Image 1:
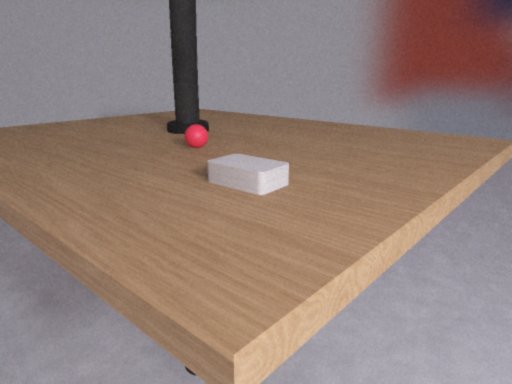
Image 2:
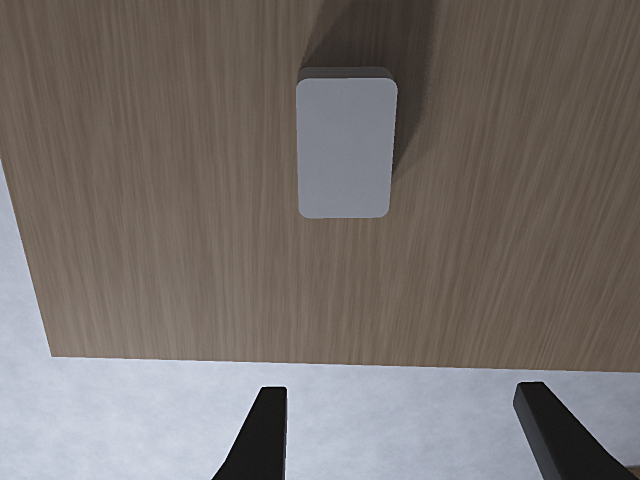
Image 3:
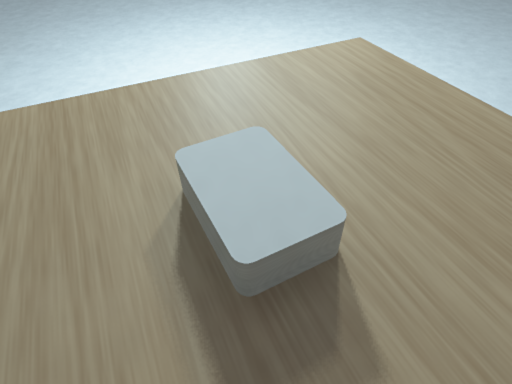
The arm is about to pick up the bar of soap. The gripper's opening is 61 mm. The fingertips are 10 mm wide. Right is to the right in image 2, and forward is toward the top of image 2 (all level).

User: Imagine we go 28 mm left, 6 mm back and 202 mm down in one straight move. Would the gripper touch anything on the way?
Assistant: Yes.
